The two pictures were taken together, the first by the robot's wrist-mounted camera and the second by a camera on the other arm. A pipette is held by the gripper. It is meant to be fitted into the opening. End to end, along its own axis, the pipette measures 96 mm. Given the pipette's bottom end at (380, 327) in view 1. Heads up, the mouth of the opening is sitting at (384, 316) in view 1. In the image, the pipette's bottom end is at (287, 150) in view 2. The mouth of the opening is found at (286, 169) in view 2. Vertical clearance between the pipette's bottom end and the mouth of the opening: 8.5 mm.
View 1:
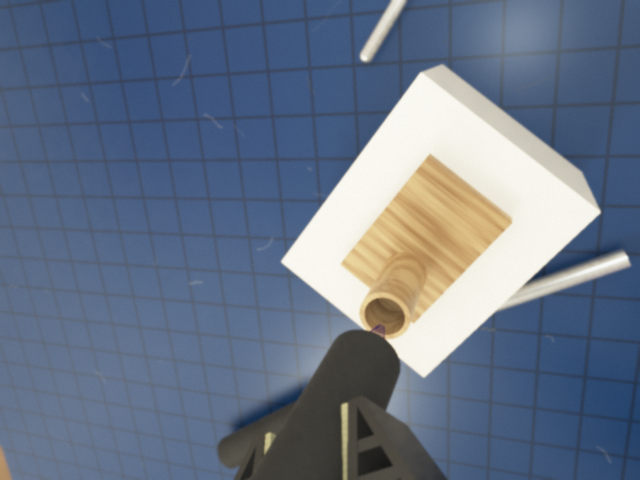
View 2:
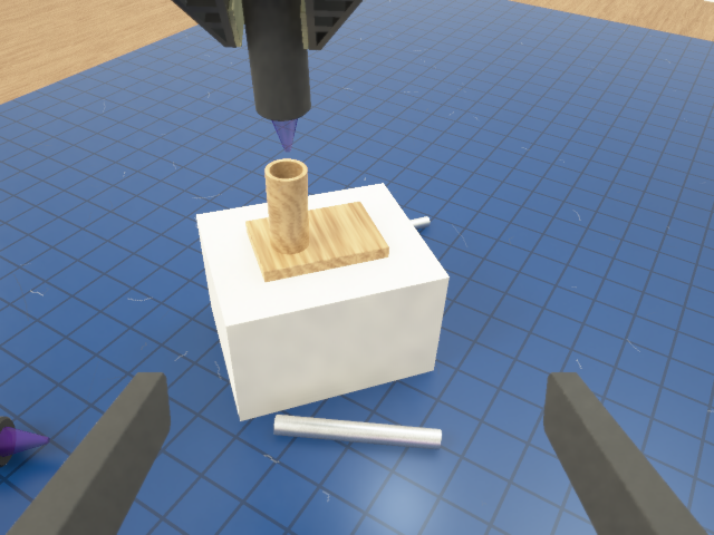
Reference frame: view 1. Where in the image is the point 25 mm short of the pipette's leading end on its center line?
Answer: (357, 376)
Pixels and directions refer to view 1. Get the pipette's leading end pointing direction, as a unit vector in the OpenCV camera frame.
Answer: [0.35, -0.37, 0.86]
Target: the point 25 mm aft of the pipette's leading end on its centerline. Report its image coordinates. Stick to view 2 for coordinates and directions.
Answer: (281, 88)
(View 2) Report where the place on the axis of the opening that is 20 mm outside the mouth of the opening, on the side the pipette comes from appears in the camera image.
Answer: (283, 122)
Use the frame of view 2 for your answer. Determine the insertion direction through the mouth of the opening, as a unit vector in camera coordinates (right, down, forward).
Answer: [-0.03, 0.76, 0.65]
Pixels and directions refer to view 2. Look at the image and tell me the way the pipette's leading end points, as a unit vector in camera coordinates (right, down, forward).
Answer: [0.01, 0.75, 0.66]
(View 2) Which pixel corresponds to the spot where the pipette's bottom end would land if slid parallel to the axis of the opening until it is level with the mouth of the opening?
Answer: (288, 169)
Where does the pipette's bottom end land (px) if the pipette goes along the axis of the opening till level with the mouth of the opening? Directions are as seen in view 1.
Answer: (386, 315)
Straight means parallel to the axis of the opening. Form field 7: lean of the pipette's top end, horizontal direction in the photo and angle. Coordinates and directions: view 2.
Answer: Left, 3°
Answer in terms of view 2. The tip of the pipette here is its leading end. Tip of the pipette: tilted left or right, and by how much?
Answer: Right by 3°
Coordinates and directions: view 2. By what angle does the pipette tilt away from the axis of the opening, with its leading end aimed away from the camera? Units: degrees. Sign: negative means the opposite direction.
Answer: 1
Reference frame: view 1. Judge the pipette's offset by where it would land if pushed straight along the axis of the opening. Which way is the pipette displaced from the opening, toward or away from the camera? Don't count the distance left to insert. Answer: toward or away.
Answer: toward
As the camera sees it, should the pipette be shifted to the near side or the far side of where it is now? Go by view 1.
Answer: the far side
